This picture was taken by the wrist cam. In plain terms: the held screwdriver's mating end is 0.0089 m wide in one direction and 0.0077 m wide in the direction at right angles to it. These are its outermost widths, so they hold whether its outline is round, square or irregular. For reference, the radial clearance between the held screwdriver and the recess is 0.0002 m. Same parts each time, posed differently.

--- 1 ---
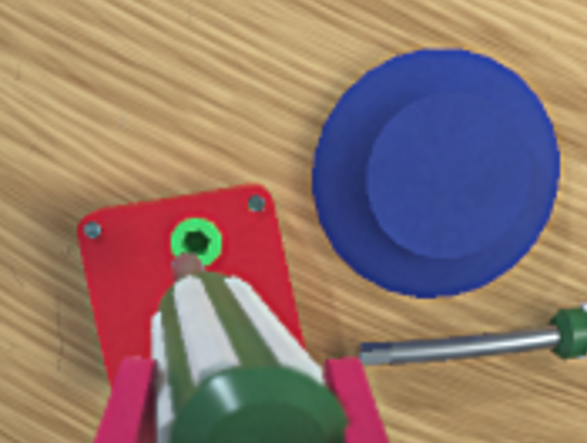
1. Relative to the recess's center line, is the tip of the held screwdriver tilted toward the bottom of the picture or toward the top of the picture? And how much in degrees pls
2° down
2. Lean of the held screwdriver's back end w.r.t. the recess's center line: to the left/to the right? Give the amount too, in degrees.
7° right
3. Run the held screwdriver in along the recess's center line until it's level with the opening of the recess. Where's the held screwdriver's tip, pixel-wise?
[191, 253]
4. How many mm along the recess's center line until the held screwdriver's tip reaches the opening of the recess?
Hard to tell when looking along the axis: roughly 3 to 29 mm. A side view would help.

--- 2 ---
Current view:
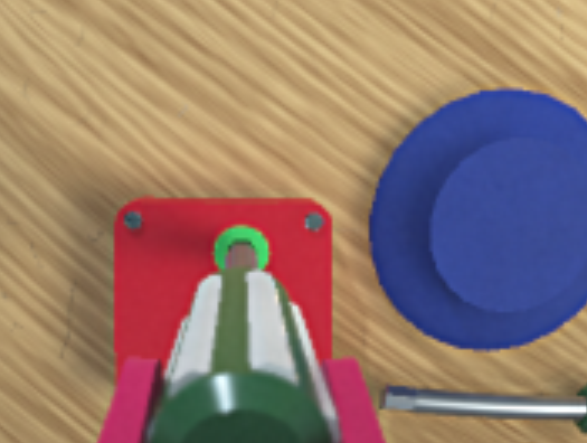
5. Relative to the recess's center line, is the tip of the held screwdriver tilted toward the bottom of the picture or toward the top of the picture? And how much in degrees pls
0°
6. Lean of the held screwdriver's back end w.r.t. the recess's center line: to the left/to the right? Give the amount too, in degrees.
0°
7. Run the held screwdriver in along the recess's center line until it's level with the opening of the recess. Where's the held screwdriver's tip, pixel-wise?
[241, 253]
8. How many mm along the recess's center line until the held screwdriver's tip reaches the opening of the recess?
Hard to tell when looking along the axis: roughly 0 to 10 mm. A side view would help.

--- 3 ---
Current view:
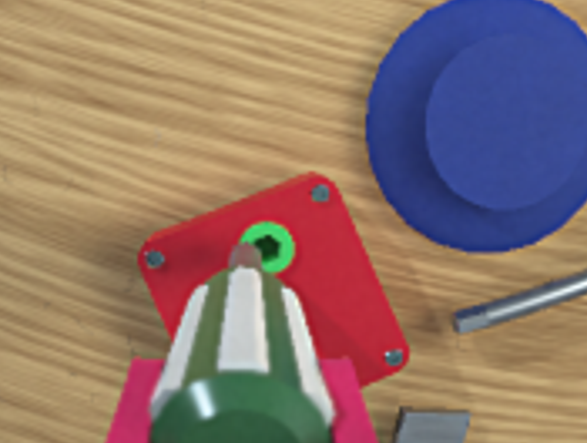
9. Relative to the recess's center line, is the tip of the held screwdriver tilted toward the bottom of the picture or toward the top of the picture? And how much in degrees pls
1° down
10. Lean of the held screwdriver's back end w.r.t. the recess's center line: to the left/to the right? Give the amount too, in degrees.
1° left
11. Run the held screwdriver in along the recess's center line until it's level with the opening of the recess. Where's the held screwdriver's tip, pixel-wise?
[245, 251]
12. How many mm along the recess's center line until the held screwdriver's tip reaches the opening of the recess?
Hard to tell when looking along the axis: roughly 0 to 12 mm. A side view would help.

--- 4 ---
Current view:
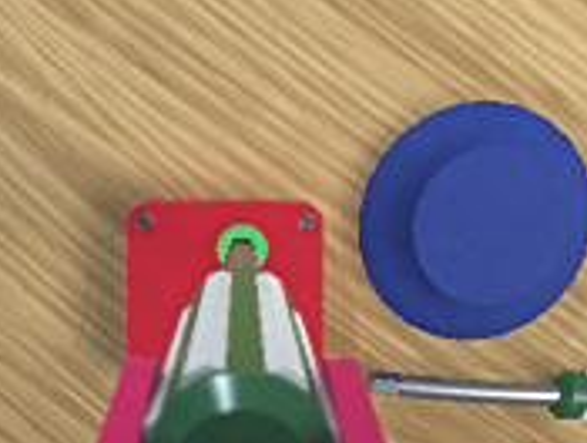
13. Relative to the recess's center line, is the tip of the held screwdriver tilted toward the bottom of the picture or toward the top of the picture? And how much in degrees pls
0°
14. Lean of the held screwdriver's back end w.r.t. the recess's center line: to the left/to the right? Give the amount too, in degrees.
0°
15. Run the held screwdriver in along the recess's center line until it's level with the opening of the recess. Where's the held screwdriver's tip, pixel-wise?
[241, 241]
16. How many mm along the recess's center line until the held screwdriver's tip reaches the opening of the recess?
Hard to tell when looking along the axis: roughly 8 to 34 mm. A side view would help.

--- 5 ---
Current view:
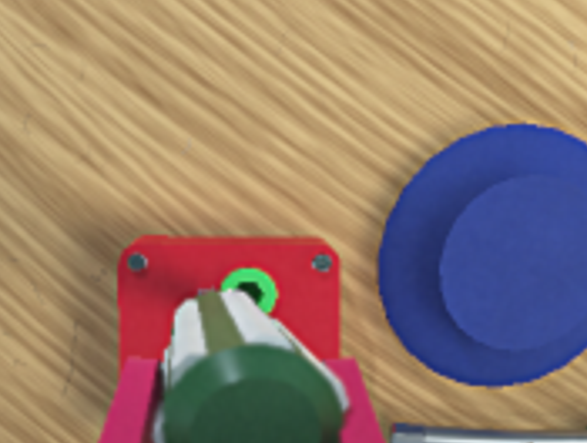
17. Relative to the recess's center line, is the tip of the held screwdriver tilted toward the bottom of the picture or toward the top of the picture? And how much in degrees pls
7° down
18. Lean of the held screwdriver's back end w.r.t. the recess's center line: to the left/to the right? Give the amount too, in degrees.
4° right
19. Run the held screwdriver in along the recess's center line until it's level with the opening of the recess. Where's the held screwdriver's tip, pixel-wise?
[208, 300]
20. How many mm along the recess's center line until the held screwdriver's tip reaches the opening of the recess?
Hard to tell when looking along the axis: roughly 0 to 6 mm. A side view would help.

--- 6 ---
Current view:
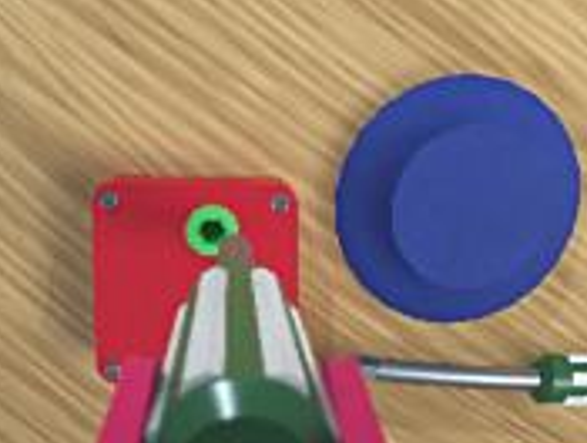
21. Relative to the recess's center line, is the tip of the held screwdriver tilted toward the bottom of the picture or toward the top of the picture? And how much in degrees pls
3° down
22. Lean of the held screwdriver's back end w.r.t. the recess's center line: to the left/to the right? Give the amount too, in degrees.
0°
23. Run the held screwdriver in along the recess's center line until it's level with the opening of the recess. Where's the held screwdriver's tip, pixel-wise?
[234, 233]
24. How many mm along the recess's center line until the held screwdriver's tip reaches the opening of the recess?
Hard to tell when looking along the axis: roughly 0 to 23 mm. A side view would help.

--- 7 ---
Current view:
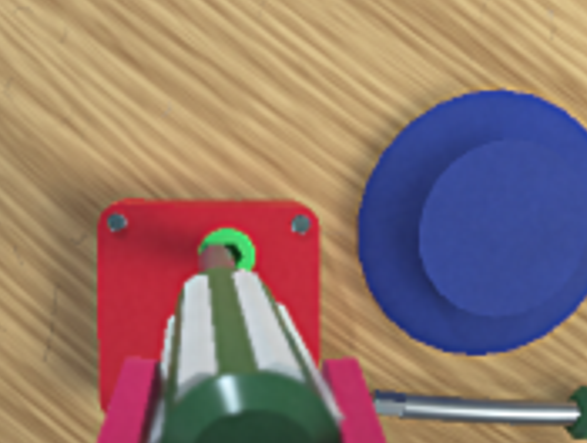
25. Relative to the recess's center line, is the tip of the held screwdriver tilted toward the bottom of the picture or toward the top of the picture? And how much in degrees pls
0°
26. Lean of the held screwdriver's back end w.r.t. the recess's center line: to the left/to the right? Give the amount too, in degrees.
2° right
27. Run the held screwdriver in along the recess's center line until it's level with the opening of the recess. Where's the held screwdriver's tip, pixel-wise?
[215, 255]
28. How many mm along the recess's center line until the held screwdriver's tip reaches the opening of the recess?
Hard to tell when looking along the axis: roughly 0 to 6 mm. A side view would help.

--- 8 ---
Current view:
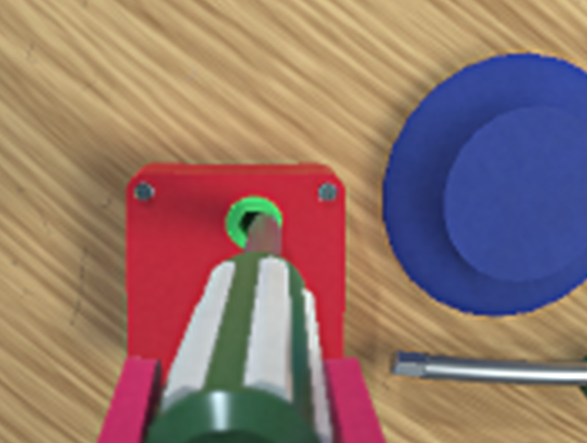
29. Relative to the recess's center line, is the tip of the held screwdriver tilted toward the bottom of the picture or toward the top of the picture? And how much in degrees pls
2° down
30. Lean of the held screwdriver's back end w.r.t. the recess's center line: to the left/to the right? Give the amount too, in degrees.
3° left
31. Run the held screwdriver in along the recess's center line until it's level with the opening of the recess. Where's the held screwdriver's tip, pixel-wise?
[265, 224]
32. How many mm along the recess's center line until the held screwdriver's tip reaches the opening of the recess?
Hard to tell when looking along the axis: roughly 0 to 7 mm. A side view would help.
